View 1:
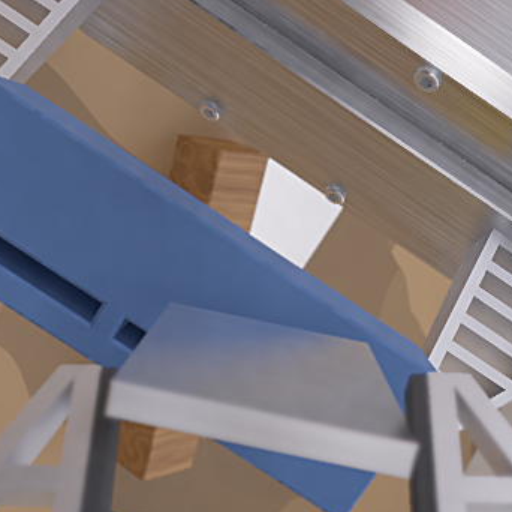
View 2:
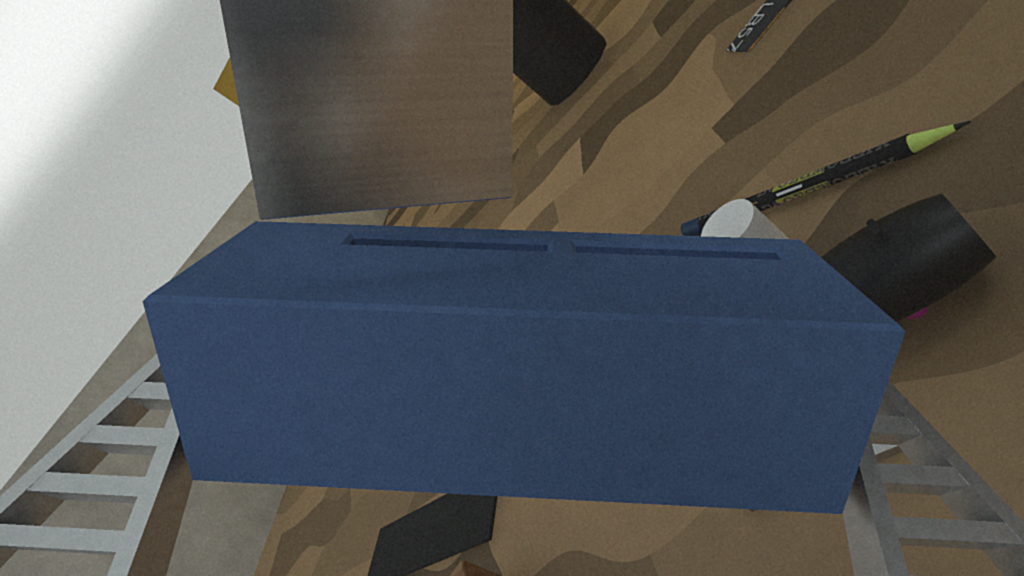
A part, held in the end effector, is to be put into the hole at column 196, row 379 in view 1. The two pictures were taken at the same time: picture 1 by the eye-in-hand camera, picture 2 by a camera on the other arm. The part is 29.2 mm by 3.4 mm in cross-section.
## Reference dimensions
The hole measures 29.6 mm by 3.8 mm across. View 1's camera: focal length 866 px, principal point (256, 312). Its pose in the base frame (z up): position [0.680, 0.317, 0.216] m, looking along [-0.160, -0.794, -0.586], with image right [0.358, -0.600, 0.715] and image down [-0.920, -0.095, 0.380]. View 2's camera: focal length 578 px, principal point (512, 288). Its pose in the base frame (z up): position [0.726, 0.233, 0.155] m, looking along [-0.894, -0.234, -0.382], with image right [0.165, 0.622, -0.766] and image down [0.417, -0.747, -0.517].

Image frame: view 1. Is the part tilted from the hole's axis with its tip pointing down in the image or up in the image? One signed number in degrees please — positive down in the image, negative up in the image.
-1
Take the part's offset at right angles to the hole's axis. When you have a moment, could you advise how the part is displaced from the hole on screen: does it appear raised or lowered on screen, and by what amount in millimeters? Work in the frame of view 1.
Raised, 9.3 mm
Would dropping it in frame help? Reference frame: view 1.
Yes
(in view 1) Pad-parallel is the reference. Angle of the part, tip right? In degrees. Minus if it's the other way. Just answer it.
-1
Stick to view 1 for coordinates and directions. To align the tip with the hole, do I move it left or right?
left
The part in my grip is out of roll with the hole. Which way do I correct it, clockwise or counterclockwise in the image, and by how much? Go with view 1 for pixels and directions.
Clockwise, by 22°.
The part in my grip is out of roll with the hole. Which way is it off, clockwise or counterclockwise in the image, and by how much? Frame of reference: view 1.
Counterclockwise, by 22°.
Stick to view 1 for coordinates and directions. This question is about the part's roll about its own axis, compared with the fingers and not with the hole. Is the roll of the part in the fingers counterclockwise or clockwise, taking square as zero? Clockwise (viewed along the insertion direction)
clockwise
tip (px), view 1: (266, 333)
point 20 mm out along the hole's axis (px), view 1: (181, 414)
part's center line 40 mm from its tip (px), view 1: (262, 412)
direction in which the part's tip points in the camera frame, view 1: [0.02, -0.17, 0.98]
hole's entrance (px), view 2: (448, 241)
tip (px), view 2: (392, 204)
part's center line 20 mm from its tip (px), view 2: (376, 20)
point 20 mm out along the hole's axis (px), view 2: (444, 101)
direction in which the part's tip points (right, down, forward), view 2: [0.00, 0.91, 0.41]
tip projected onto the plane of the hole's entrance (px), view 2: (397, 278)
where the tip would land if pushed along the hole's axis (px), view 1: (267, 322)
